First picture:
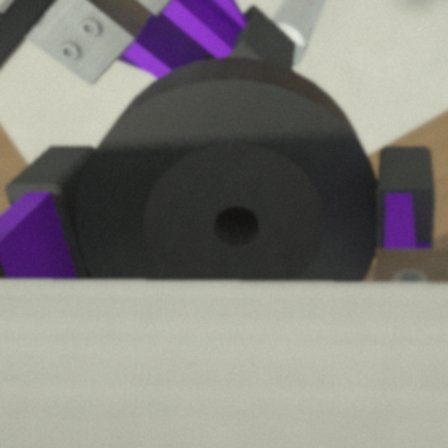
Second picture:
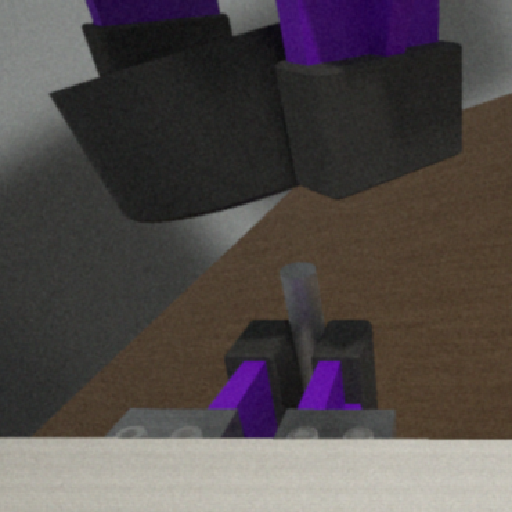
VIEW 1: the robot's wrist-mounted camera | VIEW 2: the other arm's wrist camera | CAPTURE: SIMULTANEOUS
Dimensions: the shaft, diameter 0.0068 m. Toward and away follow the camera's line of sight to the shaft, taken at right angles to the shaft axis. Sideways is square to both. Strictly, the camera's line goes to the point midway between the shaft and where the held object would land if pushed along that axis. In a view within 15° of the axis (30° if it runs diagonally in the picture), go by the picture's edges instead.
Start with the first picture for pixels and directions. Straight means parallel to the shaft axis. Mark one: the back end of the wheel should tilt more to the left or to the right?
left

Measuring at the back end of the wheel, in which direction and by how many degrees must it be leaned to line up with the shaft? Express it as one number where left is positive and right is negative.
+7°

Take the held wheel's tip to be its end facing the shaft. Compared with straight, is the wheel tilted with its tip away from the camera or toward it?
It's tilted with its tip away from the camera.

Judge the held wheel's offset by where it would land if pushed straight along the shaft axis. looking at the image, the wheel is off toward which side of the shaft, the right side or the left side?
the right side
